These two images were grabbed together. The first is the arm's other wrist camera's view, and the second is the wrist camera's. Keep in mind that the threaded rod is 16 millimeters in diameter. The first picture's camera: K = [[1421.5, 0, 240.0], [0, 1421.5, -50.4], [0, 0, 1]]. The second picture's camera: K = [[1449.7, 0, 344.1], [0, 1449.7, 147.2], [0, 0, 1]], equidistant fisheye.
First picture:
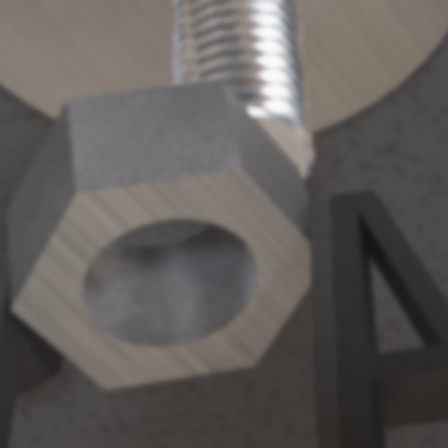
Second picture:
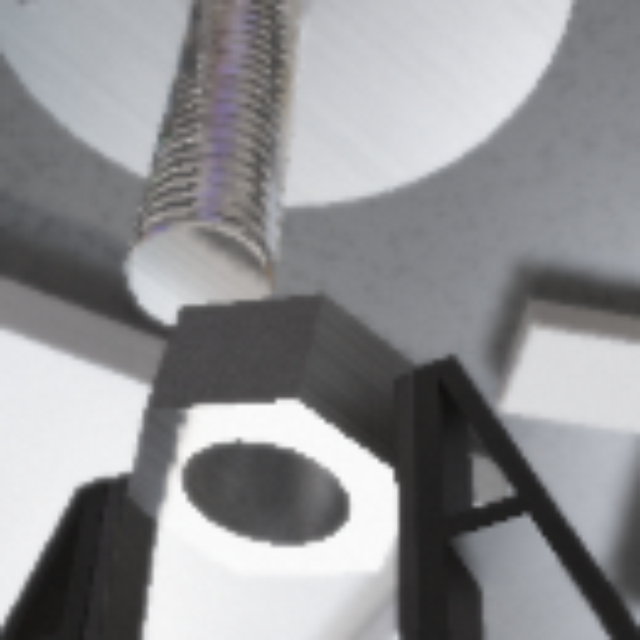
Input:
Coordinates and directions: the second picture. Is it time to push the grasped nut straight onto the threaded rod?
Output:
No. Swing the grasped nut's tail end 7° right and 5° towards the camera, pivoting on its leading end. Shift the grasped nut 11.0 mm left and 3.0 mm towards the camera. Then slide it straight on.
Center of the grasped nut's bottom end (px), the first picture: (154, 186)
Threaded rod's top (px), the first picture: (241, 163)
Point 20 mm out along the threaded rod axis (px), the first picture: (246, 304)
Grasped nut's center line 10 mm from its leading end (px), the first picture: (166, 257)
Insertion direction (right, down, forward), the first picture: [-0.02, -0.57, 0.82]
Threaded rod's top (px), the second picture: (198, 280)
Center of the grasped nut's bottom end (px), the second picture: (293, 388)
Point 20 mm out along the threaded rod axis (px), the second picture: (173, 420)
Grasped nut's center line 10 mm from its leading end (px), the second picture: (272, 465)
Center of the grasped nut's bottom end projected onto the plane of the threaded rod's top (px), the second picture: (300, 316)
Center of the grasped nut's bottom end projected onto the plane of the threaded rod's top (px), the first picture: (157, 116)

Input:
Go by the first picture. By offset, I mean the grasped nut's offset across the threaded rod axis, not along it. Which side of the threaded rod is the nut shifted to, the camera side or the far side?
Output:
The camera side, 6.8 mm.

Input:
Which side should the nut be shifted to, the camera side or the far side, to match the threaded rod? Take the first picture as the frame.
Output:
The far side, 6.8 mm.

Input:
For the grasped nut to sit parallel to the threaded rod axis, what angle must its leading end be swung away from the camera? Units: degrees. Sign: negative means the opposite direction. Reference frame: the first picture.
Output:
-2
